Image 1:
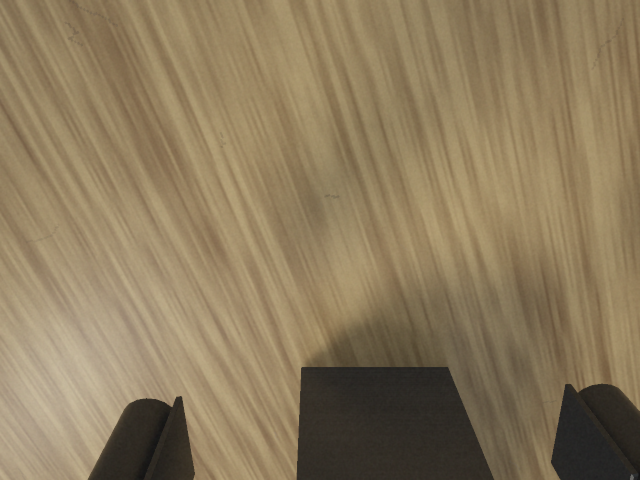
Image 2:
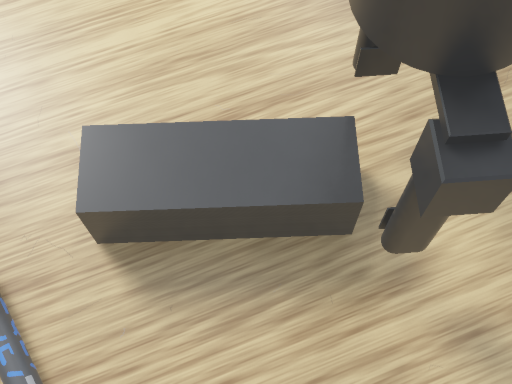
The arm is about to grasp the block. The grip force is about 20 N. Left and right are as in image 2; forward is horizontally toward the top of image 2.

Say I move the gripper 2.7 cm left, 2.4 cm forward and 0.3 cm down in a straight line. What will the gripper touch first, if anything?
The block
